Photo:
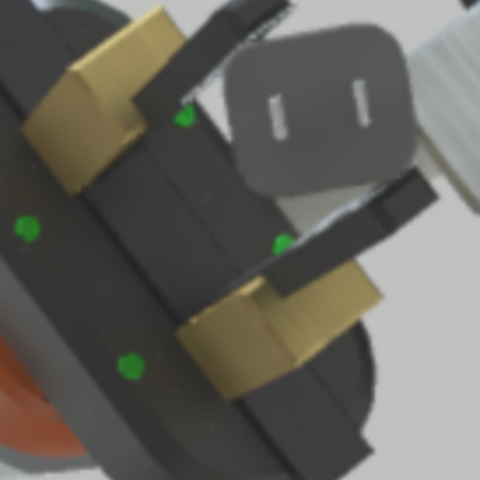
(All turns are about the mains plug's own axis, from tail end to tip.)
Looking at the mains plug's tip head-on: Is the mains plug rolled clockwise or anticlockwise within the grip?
clockwise
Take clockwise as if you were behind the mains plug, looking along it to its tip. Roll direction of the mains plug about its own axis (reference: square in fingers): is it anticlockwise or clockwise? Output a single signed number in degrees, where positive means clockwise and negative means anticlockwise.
-27
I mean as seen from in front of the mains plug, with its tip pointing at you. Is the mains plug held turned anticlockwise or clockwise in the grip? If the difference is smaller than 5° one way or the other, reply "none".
clockwise
